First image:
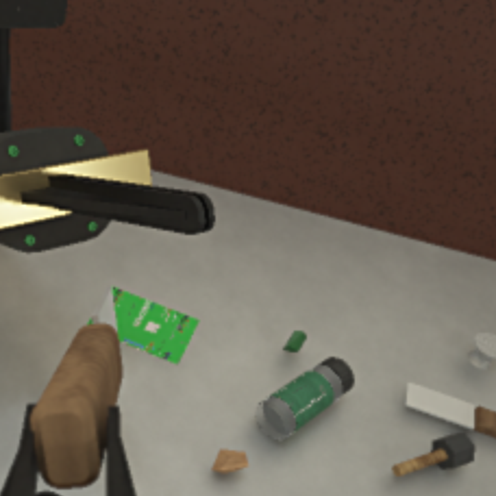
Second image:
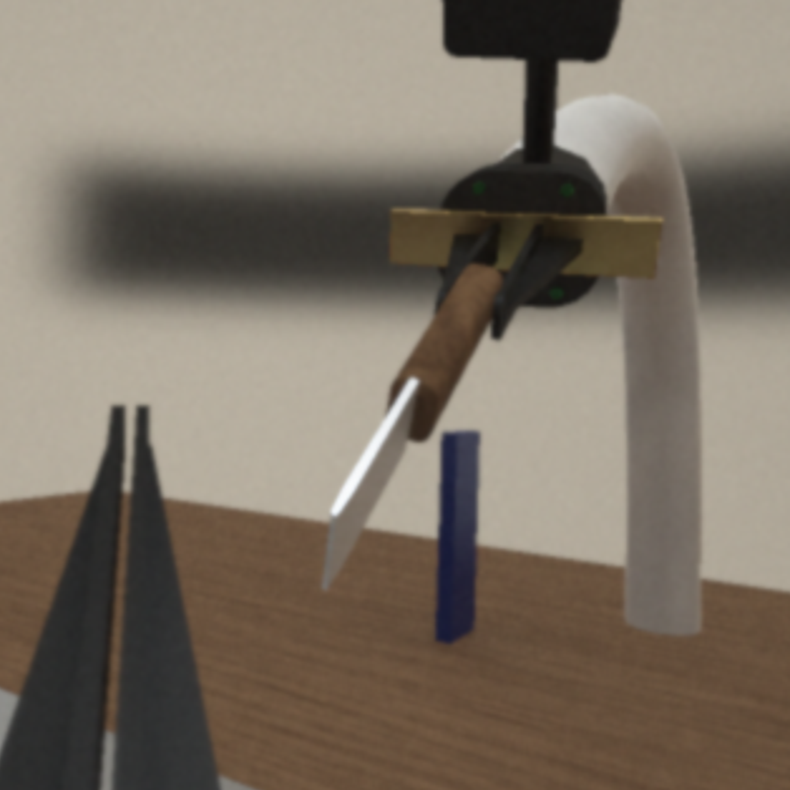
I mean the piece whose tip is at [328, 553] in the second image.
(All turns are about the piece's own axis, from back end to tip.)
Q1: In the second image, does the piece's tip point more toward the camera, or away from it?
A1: Toward
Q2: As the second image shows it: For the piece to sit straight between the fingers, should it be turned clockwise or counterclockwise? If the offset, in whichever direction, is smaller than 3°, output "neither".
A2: Counterclockwise
